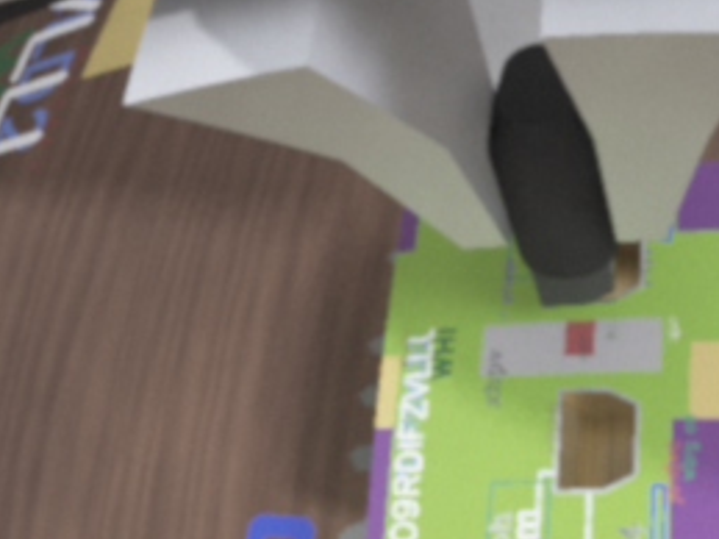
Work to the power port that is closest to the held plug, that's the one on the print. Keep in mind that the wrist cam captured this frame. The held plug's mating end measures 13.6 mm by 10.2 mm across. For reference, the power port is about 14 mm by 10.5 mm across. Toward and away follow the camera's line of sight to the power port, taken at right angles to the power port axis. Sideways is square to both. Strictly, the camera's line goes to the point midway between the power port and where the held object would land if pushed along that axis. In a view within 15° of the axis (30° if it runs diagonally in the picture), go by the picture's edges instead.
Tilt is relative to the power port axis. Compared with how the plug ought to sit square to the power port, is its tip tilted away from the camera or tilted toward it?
Toward it

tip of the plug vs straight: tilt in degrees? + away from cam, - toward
-2°

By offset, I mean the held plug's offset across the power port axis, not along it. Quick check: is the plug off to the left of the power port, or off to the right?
It's off to the left.

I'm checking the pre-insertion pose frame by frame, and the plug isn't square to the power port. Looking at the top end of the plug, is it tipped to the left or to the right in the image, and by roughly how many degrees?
To the right, about 7°

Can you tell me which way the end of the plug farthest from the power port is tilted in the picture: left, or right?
Right

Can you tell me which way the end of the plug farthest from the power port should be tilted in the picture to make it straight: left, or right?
Left

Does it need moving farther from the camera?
Yes.

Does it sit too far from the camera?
No.
